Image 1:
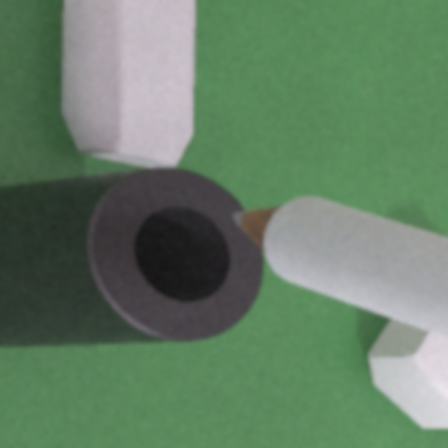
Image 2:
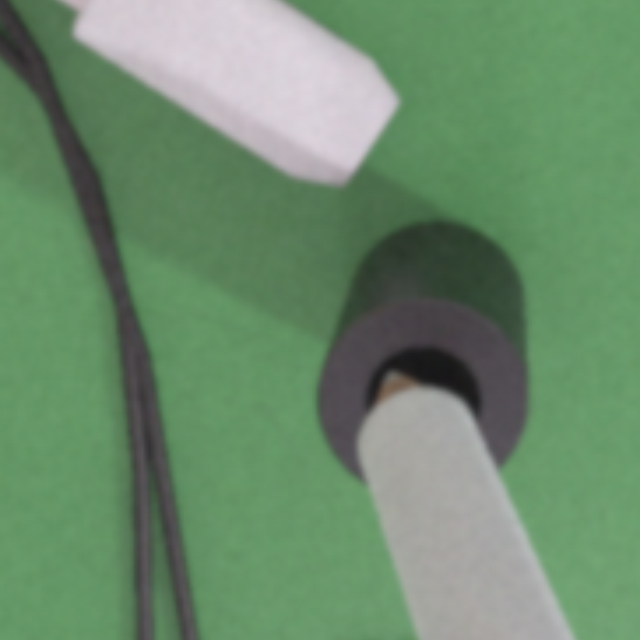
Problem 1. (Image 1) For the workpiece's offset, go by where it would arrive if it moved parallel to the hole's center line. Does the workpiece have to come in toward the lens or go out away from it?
in
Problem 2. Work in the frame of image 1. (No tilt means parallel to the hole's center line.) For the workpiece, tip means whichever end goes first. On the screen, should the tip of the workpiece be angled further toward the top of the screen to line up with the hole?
No
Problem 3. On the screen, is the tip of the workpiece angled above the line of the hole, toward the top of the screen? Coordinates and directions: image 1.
Yes
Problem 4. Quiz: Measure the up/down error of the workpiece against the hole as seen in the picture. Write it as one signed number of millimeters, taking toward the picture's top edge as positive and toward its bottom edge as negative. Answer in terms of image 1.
+4.7 mm
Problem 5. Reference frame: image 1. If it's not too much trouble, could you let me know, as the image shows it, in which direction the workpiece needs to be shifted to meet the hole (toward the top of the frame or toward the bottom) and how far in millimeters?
Toward the bottom of the frame, 4.7 mm
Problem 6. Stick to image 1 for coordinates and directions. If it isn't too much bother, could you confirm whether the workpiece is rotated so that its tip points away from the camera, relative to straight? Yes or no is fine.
Yes
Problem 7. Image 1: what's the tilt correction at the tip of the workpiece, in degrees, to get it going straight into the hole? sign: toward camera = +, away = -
+4°
